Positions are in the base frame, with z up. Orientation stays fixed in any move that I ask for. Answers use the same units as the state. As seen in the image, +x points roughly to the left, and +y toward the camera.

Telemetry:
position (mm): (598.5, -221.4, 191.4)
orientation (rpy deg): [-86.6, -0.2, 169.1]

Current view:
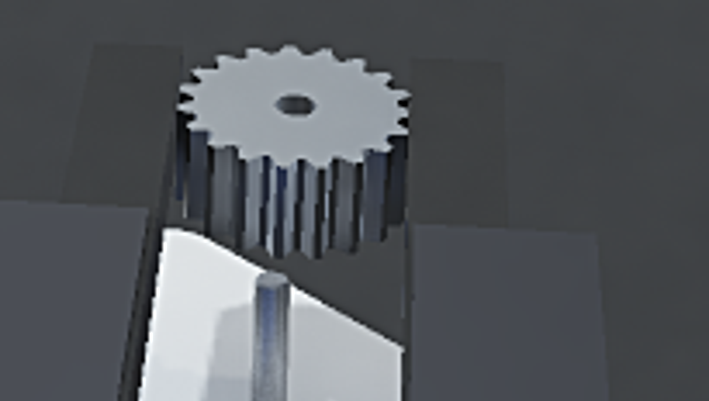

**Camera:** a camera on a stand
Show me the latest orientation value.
[-86.6, -0.2, 169.1]

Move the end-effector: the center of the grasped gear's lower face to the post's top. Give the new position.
(601.2, -219.2, 179.1)

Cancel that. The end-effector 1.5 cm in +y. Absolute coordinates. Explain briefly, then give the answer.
Now at (598.5, -221.4, 191.4)
Move by (0.0, 15.0, 0.0)
x: 598.5 + 0.0 = 598.5
y: -221.4 + 15.0 = -206.4
z: 191.4 + 0.0 = 191.4
So: (598.5, -206.4, 191.4)
